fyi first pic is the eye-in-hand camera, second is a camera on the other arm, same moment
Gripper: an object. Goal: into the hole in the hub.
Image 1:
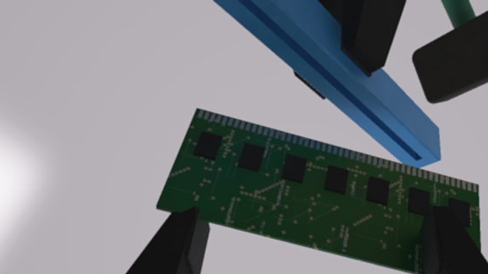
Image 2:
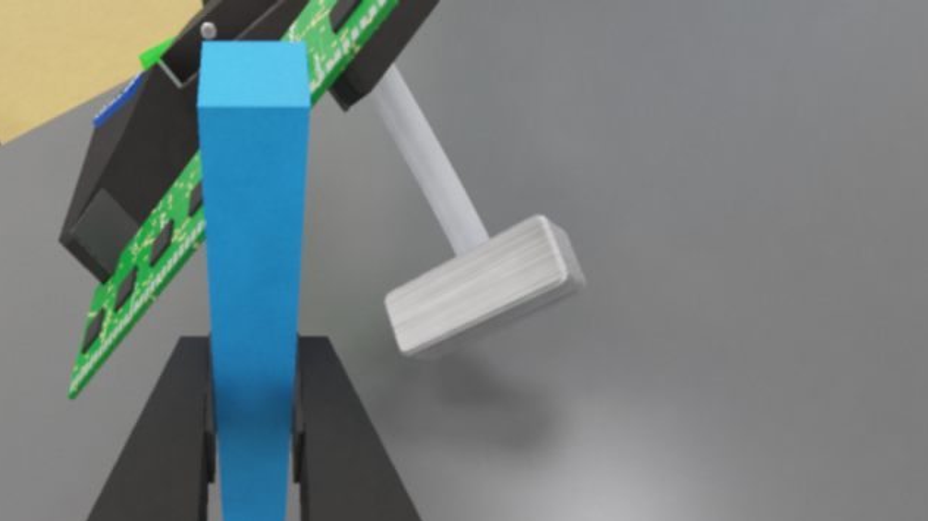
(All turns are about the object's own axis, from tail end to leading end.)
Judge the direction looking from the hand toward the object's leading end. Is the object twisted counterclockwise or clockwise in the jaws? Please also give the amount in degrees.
Clockwise, 11.8°
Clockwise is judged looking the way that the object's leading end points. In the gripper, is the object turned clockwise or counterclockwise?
Clockwise
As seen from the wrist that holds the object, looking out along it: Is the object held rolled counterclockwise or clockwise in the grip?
Clockwise
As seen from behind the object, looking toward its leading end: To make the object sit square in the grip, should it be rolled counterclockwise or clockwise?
Counterclockwise
